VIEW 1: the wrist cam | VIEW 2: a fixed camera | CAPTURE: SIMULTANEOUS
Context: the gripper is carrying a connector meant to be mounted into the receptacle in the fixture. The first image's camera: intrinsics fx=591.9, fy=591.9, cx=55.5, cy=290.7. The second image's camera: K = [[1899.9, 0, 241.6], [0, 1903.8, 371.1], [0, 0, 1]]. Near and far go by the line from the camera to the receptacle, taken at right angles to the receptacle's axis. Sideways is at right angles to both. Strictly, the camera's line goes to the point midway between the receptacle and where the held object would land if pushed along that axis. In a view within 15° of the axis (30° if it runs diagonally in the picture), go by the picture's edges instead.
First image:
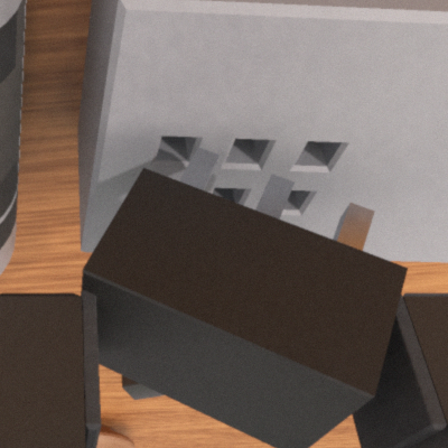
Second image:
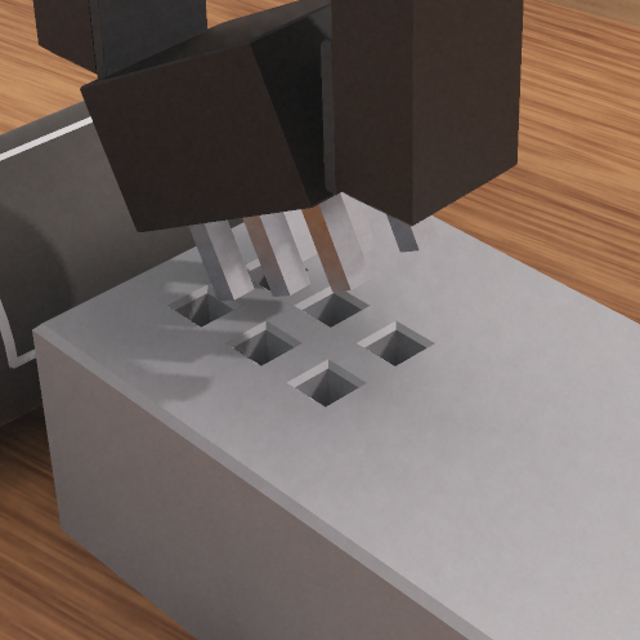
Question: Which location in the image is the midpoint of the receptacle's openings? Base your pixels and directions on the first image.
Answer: [236, 179]

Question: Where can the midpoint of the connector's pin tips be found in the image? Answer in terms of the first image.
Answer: [267, 210]

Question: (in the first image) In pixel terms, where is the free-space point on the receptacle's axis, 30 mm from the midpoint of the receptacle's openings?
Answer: [267, 333]

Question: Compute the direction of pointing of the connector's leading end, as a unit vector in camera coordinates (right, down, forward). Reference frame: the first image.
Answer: [0.47, -0.76, 0.46]

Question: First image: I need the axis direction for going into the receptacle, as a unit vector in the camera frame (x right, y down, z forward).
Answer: [0.00, -0.86, 0.51]

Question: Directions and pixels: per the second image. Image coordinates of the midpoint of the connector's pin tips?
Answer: [325, 271]

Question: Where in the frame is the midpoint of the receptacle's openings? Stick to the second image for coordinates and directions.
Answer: [298, 324]

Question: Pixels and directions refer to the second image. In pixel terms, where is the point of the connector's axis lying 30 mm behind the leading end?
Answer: [241, 48]

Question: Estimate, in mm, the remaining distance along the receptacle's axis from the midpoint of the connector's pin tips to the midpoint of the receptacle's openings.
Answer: 9 mm

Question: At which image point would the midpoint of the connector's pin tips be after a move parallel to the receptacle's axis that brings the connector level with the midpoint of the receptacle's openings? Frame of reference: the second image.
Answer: [327, 326]

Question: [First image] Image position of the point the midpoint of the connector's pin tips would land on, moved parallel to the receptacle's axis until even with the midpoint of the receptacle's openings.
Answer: [258, 170]

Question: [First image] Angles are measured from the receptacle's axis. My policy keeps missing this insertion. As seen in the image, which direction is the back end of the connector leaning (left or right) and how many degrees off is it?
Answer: Left, 25 degrees

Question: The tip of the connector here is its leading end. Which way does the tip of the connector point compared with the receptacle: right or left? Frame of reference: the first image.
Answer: Right

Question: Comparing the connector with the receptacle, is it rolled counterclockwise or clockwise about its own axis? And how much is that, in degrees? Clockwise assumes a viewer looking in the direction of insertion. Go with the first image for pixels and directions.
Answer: counterclockwise, 3°

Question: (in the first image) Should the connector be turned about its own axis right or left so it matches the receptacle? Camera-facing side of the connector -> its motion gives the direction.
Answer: right

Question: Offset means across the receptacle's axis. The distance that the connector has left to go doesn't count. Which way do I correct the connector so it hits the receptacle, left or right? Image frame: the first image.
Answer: left

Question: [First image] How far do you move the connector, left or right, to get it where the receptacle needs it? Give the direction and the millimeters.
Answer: 4 mm left

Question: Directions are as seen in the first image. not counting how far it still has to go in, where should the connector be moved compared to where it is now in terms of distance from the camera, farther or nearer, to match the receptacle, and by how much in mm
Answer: farther, 1 mm

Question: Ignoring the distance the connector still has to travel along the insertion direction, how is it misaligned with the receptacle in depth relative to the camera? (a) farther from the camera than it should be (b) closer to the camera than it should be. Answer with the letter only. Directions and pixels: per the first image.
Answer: b

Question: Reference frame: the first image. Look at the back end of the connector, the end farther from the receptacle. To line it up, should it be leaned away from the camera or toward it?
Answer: Away

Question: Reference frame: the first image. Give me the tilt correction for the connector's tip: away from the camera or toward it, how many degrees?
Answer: Toward the camera, 12°

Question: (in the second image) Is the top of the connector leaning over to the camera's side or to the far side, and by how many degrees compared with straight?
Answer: To the far side, 21 degrees.

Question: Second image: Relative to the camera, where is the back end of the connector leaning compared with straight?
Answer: Away from the camera

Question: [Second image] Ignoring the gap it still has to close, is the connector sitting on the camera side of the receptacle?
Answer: Yes

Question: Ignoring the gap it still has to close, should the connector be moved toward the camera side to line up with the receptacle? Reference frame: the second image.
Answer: No

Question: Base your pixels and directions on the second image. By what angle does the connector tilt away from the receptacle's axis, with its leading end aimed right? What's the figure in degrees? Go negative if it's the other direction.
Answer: 18

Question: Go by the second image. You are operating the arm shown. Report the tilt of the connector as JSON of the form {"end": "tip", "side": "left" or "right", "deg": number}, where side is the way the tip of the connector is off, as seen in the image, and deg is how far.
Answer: {"end": "tip", "side": "right", "deg": 18}

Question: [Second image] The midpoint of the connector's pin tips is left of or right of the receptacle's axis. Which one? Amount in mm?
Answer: right, 4 mm
